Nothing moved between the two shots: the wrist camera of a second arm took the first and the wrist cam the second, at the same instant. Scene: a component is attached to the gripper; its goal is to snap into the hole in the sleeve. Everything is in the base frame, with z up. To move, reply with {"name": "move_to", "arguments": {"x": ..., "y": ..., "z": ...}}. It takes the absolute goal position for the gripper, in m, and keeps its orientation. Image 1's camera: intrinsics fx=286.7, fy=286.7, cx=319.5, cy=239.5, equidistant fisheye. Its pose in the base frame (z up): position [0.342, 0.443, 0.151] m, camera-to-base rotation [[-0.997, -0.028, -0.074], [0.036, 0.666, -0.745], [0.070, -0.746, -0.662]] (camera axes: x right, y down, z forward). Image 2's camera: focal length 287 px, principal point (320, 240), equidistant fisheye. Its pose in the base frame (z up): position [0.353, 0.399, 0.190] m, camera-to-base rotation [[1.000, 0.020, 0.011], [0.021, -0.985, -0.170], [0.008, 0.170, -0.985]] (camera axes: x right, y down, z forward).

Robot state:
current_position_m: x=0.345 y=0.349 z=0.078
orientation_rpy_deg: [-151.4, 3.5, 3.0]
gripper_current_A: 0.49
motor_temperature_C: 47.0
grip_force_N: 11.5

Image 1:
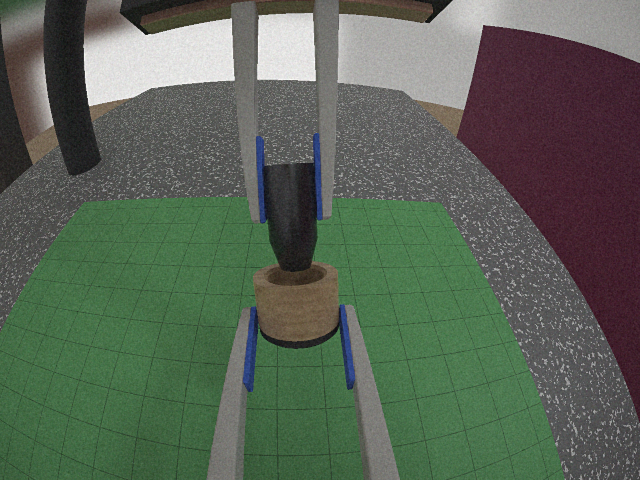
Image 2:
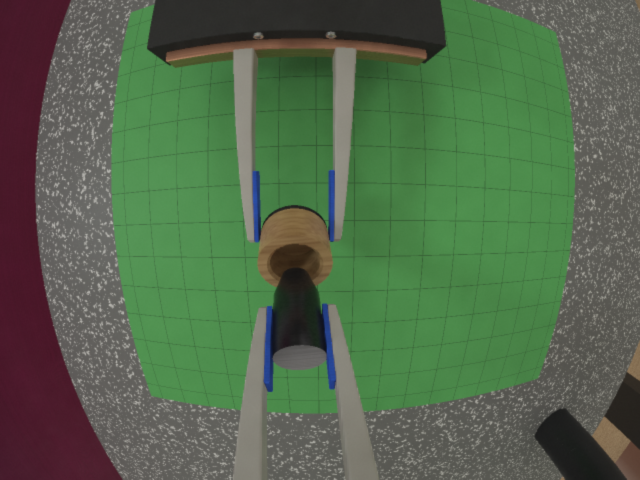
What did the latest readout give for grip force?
11.5 N

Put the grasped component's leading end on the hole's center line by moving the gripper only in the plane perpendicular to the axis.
{"name": "move_to", "arguments": {"x": 0.345, "y": 0.355, "z": 0.081}}
